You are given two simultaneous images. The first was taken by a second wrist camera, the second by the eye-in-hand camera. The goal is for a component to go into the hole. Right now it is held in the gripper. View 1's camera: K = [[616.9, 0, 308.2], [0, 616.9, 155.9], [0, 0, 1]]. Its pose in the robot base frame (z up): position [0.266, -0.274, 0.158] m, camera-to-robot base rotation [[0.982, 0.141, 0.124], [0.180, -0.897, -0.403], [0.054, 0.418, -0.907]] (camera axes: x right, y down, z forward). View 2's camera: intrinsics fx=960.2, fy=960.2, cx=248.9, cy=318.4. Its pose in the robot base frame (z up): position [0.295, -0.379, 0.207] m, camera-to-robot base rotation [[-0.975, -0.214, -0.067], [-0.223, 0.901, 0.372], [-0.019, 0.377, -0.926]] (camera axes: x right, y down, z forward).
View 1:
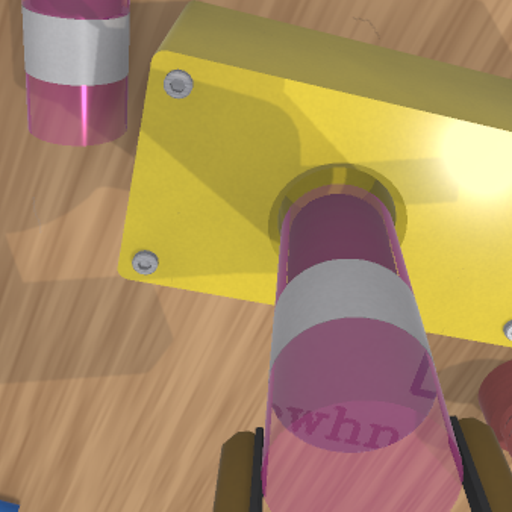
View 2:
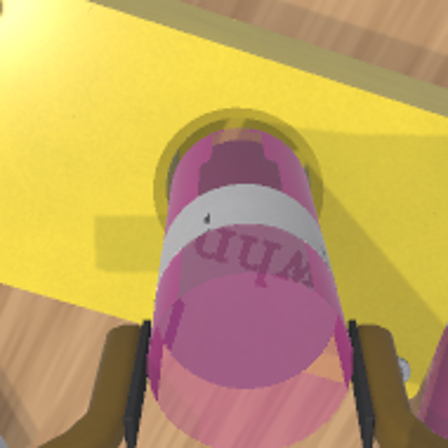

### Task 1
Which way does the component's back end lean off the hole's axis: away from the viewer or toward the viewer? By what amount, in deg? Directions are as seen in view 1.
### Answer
Toward, 4°
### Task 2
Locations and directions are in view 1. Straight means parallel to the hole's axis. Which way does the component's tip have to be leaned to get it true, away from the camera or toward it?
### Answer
Toward
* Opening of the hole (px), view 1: x=338, y=225
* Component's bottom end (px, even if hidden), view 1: x=337, y=233
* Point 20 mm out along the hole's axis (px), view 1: x=348, y=284
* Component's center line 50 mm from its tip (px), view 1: x=355, y=416
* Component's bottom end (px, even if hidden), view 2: x=239, y=194
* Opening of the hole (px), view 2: x=238, y=193
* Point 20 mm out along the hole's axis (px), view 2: x=234, y=227
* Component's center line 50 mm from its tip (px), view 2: x=248, y=328
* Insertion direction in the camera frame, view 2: [0.02, -0.38, 0.93]
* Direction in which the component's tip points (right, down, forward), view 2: [-0.03, -0.44, 0.90]
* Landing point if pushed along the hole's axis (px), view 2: x=240, y=190
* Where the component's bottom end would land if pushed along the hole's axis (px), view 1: x=336, y=228
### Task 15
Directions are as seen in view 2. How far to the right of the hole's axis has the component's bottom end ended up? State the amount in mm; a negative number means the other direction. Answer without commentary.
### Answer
0.3
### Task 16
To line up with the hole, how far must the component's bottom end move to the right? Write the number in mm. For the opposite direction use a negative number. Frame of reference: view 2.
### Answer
-0.3
